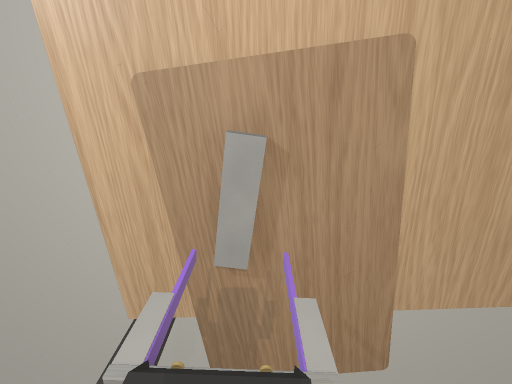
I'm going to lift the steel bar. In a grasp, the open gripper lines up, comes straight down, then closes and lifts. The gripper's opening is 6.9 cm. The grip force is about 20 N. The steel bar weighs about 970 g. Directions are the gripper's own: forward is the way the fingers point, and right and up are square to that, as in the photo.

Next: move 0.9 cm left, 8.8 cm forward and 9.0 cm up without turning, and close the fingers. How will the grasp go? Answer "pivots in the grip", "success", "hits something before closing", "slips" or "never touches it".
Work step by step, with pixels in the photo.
Open fingertips: (204, 127) and (272, 130)
Their height above the table: 1.2 cm
Way in: clear.
The fingers overlap it by 0.7 cm from their tips.
They meet a corner or a slope.
That's too steep for friction to hold.
Answer: slips

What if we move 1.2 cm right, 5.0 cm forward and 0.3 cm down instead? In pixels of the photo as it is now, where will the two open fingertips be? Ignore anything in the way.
(221, 227) and (289, 230)

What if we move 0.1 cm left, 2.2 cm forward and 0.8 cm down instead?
(201, 247) and (278, 250)

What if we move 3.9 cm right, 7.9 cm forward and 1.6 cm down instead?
(248, 226) and (309, 228)

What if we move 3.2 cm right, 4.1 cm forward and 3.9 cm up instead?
(241, 192) and (317, 195)
